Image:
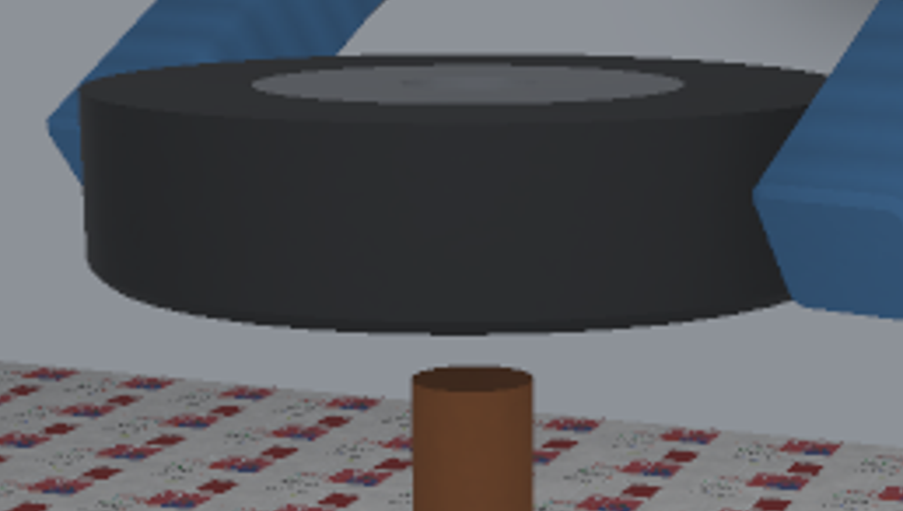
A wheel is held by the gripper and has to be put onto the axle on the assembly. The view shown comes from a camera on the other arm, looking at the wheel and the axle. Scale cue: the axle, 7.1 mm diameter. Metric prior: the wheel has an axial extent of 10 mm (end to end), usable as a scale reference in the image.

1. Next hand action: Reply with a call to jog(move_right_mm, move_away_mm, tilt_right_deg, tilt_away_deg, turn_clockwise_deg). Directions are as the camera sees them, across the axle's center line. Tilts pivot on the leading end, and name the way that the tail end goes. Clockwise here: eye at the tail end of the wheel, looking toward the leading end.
jog(0.1, 0.0, 0, 0, 0)
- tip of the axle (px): (472, 378)
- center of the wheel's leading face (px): (469, 263)
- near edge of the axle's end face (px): (472, 392)
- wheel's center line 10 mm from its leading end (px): (468, 85)
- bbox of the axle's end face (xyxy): [411, 365, 533, 392]
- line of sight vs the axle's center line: 77°
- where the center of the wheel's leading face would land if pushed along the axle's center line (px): (470, 378)
